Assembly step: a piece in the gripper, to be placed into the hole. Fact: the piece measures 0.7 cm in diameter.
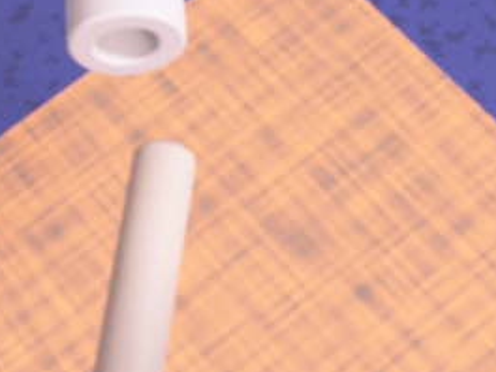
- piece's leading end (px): (165, 150)
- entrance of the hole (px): (127, 46)
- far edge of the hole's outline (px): (128, 63)
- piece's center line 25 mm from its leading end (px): (129, 363)
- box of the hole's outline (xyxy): [94, 28, 159, 63]
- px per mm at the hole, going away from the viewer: 4.6
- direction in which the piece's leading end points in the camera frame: [0.17, -0.91, 0.37]
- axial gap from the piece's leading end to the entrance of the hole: 13 mm
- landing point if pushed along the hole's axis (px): (158, 47)
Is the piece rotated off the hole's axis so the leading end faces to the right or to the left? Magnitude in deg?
right, 12 deg
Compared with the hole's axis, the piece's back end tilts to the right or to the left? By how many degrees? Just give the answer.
left, 12 deg
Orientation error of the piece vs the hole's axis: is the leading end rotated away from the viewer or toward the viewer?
away
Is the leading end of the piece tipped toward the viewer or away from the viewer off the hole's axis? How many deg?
away, 6 deg
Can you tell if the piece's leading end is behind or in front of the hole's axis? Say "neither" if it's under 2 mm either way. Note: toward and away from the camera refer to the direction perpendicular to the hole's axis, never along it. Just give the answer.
neither
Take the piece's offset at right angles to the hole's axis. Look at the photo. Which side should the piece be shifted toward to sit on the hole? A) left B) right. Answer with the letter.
A
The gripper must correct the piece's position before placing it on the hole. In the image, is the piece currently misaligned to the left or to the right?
To the right
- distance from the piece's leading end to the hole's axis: 4 mm
